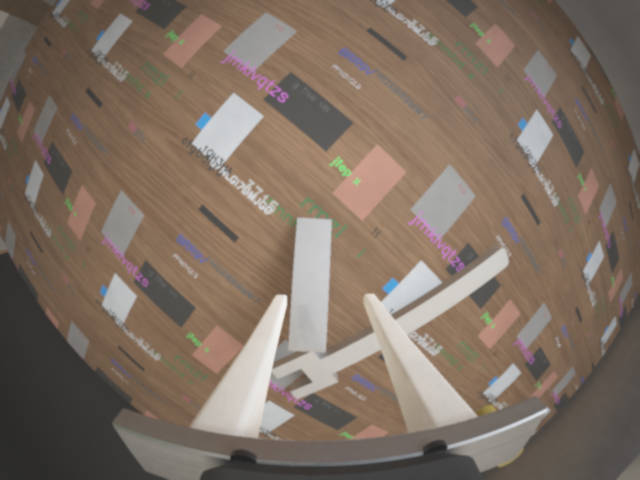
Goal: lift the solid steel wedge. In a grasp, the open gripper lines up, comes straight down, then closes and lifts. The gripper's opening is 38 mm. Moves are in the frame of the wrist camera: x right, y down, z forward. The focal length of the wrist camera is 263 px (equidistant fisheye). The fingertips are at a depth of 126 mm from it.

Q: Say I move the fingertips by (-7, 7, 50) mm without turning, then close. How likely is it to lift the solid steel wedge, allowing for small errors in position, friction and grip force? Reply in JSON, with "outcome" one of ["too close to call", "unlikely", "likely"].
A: {"outcome": "likely"}

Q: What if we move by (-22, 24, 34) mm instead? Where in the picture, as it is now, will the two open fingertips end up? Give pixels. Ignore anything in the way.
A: (260, 322) and (319, 323)

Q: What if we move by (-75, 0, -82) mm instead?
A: (33, 331) and (101, 358)

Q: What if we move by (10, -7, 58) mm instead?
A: (310, 272) and (364, 271)

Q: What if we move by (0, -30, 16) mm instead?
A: (289, 238) and (359, 237)
